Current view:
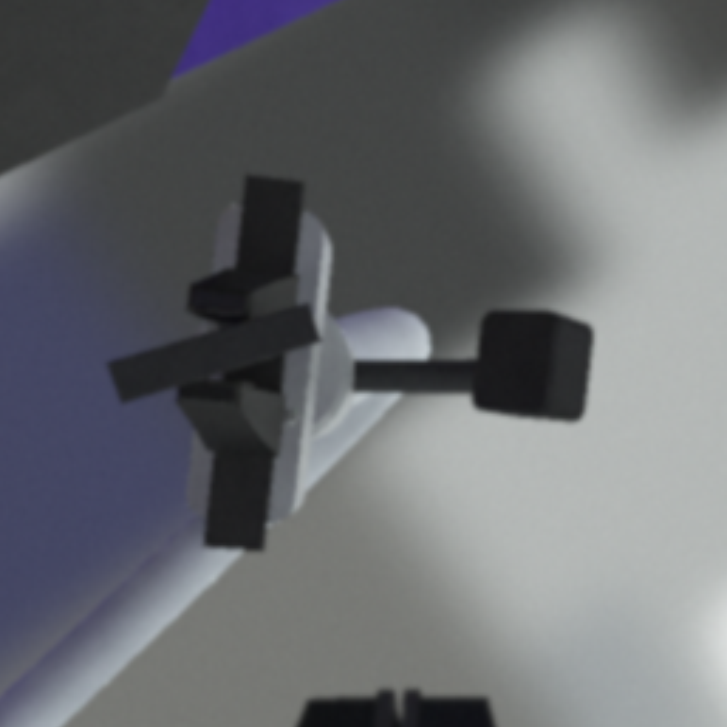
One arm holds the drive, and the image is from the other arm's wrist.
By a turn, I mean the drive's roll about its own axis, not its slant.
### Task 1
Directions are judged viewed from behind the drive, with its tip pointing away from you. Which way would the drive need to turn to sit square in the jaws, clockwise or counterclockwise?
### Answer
Counterclockwise

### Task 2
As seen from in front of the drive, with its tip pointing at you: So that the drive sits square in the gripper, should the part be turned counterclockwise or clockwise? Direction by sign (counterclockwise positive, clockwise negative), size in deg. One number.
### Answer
-24.7
